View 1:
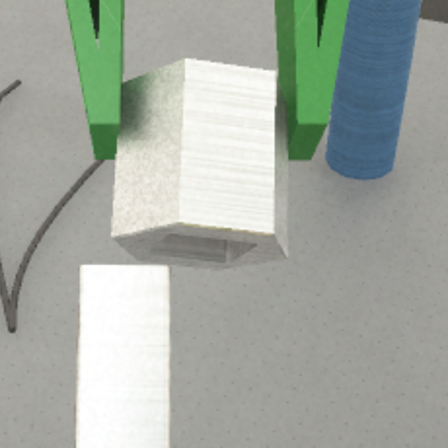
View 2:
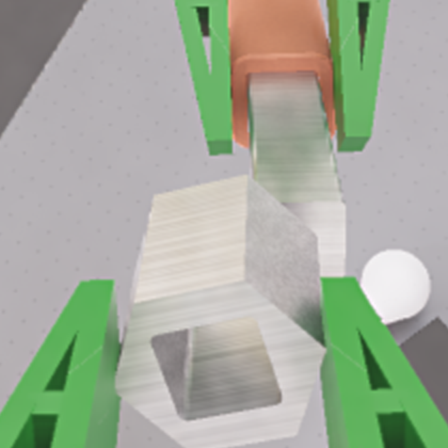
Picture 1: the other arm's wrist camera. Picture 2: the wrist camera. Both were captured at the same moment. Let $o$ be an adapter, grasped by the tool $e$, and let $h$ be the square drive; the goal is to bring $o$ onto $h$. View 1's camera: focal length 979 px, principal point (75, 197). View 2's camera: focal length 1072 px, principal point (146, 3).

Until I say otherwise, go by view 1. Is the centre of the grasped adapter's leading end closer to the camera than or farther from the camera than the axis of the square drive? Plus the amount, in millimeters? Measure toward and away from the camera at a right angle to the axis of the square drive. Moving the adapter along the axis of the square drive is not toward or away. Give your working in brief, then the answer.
View 1: leading end at (200, 249), square drive at (125, 276)
View 2: leading end at (224, 253), square drive at (300, 240)
Let g be the gap along the axis, d the offset away from view 1's camera, and s the offset to the right in view 1
s ≈ 10.8 mm
In view 1 it looks 4.0 mm out along the axis: 0.97 g - 0.23 d + 0.01 s = 4.0
In view 2 it looks 0.7 mm out along the axis: 0.56 g + 0.82 d - 0.1 s = 0.7
Solving: g = 3.9 mm, d = -0.5 mm
Final answer: 0.5 mm closer

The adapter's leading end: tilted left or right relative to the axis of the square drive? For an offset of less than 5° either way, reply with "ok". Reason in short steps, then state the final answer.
Leading end at (200, 249)
20 mm back along its center line: (204, 120)
If it were straight, that would be at (199, 120)
The difference has a component of 5.8 px right
At about 6.69 px/mm, that's 5.8 / 6.69 = 0.9 mm
Its rear end leans asin(0.9 / 20) = 3° that way, so its leading end points left
Final answer: ok

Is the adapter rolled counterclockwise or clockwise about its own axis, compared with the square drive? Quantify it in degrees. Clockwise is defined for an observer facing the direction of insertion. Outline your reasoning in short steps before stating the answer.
Across its leading end, its midline runs from (116, 239) to (281, 258)
Matched to the square drive, that would run from (114, 244) to (287, 253)
So it's rolled about 14° counterclockwise
Final answer: 14° counterclockwise
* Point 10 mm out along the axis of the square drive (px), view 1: (126, 210)
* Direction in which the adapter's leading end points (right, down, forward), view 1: [-0.07, 0.95, -0.29]
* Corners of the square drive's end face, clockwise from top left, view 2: (254, 203), (345, 201), (344, 277), (256, 278)
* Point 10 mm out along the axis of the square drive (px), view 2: (305, 283)
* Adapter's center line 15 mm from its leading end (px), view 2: (219, 321)
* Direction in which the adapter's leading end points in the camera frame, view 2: [0.10, -0.36, 0.93]
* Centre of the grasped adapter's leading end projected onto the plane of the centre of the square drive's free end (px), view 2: (224, 237)
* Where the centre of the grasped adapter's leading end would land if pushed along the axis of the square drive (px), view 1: (200, 275)

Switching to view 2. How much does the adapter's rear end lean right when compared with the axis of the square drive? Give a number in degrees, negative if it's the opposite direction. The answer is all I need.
-2
